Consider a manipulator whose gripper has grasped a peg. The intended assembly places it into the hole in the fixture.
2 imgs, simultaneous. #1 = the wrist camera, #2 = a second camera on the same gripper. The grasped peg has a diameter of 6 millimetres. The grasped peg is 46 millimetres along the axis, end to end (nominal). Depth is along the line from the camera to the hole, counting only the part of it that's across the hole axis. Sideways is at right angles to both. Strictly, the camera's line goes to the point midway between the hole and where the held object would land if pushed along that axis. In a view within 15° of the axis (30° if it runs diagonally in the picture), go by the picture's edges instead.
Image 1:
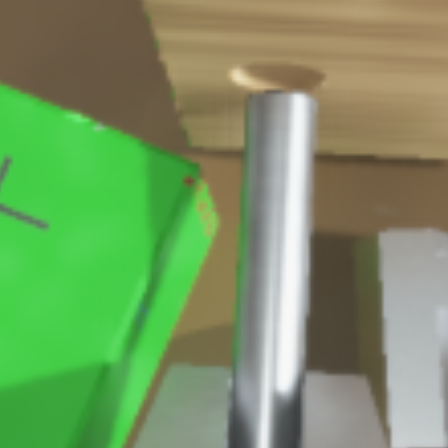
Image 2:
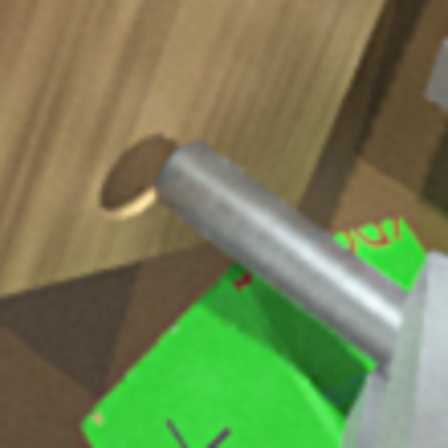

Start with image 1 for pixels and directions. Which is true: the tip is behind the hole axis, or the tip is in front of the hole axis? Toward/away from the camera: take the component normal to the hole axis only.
Behind

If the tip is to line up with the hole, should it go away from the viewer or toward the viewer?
Toward

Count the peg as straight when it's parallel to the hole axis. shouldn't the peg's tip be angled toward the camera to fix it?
no

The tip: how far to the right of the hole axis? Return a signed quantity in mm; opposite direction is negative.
0
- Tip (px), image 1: [281, 96]
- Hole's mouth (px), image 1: [279, 77]
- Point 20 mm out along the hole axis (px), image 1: [264, 316]
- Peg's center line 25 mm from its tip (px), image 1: [266, 392]
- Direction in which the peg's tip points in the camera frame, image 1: [0.05, -1.00, 0.08]
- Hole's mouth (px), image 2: [139, 176]
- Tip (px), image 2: [178, 170]
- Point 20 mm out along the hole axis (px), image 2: [313, 324]
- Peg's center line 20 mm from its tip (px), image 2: [366, 309]
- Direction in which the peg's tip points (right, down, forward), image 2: [-0.77, -0.55, 0.33]
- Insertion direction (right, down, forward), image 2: [-0.72, -0.57, 0.40]
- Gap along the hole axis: 0 mm
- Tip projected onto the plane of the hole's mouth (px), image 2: [175, 167]
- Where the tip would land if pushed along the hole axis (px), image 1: [282, 92]

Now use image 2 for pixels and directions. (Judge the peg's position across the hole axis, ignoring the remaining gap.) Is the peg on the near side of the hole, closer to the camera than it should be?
No

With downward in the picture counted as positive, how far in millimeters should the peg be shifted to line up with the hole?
+2 mm

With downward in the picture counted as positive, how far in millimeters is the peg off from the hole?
-2 mm
